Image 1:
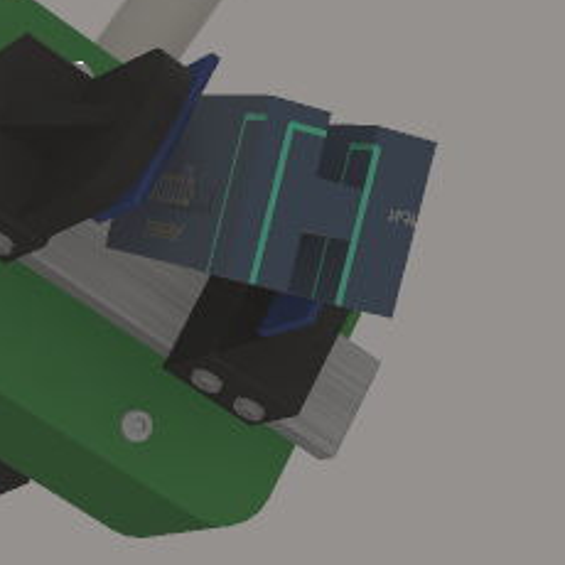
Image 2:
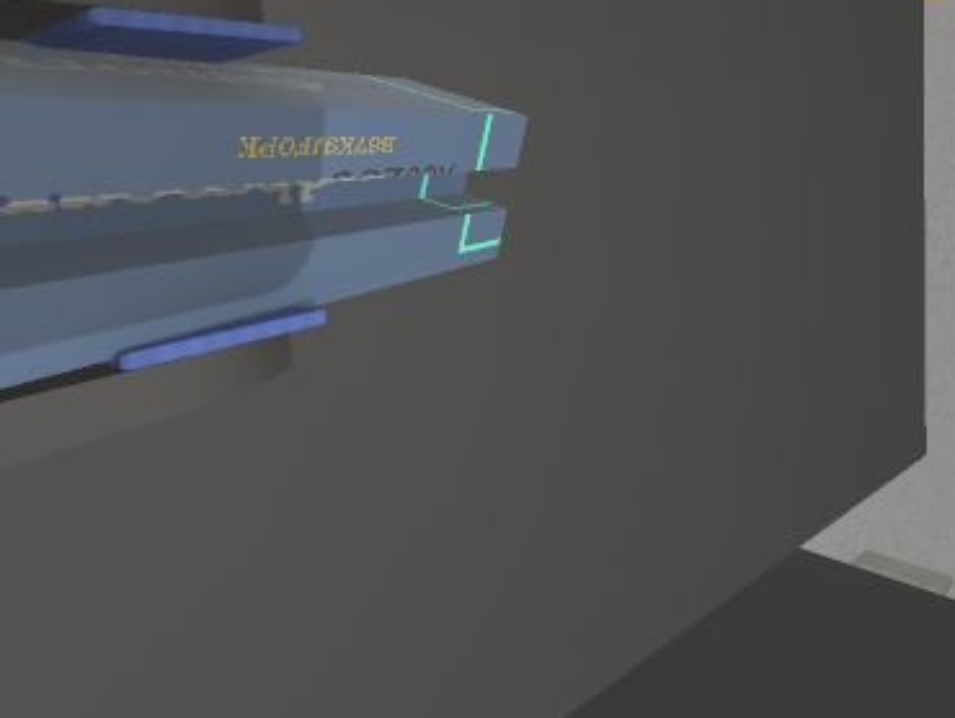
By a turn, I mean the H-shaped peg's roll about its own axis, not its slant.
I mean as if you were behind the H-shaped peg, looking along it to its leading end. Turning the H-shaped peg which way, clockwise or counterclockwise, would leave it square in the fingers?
counterclockwise
